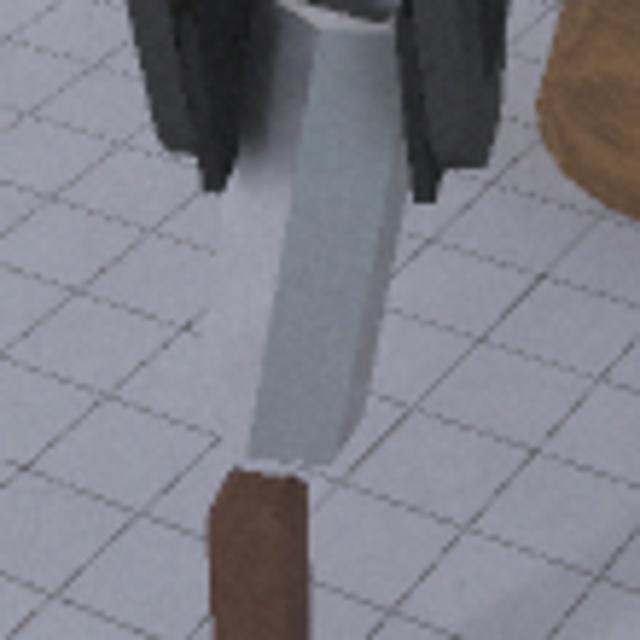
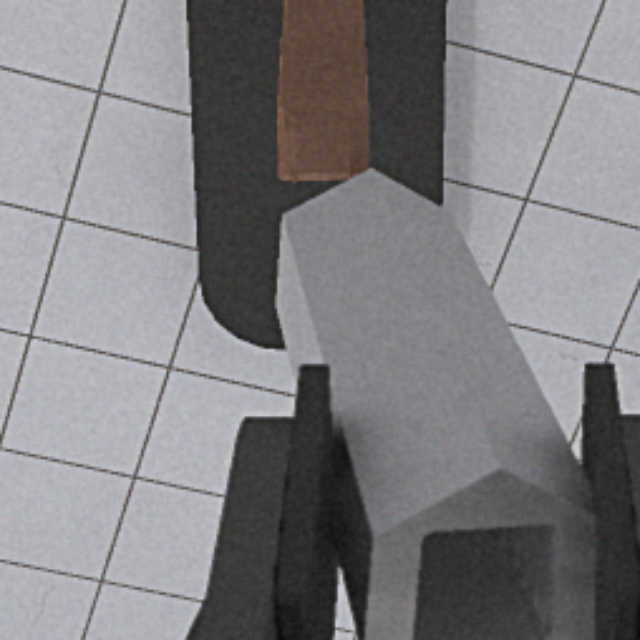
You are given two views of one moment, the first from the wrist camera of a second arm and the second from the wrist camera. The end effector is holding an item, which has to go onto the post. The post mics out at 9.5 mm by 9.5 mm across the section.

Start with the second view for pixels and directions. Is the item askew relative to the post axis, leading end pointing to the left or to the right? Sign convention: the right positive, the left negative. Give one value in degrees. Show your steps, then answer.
Leading end at x=363, y=257
30 mm back along its center line: x=427, y=429
If it were straight, that would be at x=369, y=467
The difference has a component of 57.3 px to the right
At about 12.54 px/mm, that's 57.3 / 12.54 = 4.6 mm
Its back end leans asin(4.6 / 30) = 9° that way, so its leading end points to the left
Answer: -9
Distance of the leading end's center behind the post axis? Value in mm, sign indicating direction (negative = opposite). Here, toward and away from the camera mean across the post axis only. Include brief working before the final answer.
The second view: leading end at x=363, y=257, post at x=323, y=150
The first view: leading end at x=276, y=418, post at x=256, y=487
Let g be the gap along the axis, d the offset away from the second view's camera, and s the offset to the right in the second view
s ≈ 3.9 mm
In the second view it looks 10.3 mm out along the axis: 0.49 g + 0.87 d - 0.02 s = 10.3
In the first view it looks 7.3 mm out along the axis: 0.79 g - 0.59 d - 0.18 s = 7.3
Solving: g = 13.4 mm, d = 4.4 mm
Answer: 4.4
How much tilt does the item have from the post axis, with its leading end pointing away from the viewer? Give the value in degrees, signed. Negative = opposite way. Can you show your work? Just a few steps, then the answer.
Leading end at x=363, y=257
30 mm back along its center line: x=427, y=429
If it were straight, that would be at x=369, y=467
The difference has a component of 32.0 px toward the viewer
At about 10.18 px/mm, that's 32.0 / 10.18 = 3.1 mm
Its back end leans asin(3.1 / 30) = 6° that way, so its leading end points away from the viewer
Answer: 6
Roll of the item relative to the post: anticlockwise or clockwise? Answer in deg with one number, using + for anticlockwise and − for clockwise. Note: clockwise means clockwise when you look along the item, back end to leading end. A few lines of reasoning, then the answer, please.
Across its leading end, its midline runs from x=278, y=259 to x=445, y=256
Matched to the post, that would run from x=278, y=266 to x=446, y=249
So it's rolled about 5° clockwise
Answer: -5
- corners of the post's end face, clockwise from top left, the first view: x=232, y=461, x=299, y=471, x=281, y=514, x=213, y=503
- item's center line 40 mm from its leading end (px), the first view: x=335, y=84
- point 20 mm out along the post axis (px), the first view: x=250, y=340
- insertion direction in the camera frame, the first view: [0.02, 0.84, 0.54]
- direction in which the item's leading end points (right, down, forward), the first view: [-0.15, 0.86, 0.48]
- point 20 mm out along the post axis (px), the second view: x=322, y=257
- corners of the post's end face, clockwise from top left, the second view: x=284, y=117, x=360, y=116, x=360, y=182, x=286, y=183
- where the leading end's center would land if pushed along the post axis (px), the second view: x=360, y=185
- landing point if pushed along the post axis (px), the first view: x=280, y=516
